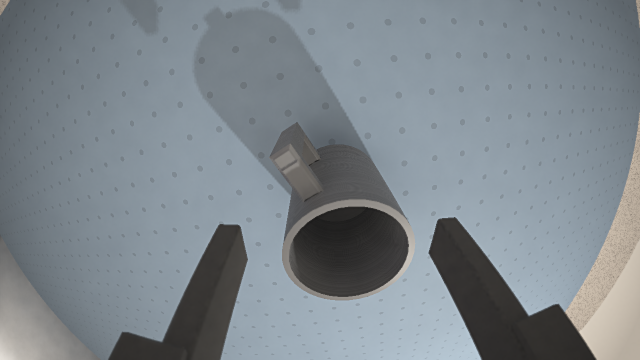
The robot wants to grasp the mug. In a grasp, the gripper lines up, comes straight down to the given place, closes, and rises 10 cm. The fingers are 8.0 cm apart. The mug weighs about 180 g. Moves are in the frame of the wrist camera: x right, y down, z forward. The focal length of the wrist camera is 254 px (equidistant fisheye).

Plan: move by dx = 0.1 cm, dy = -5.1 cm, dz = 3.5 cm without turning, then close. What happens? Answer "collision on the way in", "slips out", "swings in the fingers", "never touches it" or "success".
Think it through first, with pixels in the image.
Open fingertips: [264, 134] and [406, 133]
Their height above the table: 4.4 cm
Way in: clear.
The fingers overlap it by 2.8 cm from their tips.
Width at the pads: 1.4 cm
Once gripped, the pads press on it head-on.
Weight: about 180 g
Center of mass: [336, 203], 5.1 cm horizontally from the middle of where it's gripped
The pads can hold that.
Answer: success
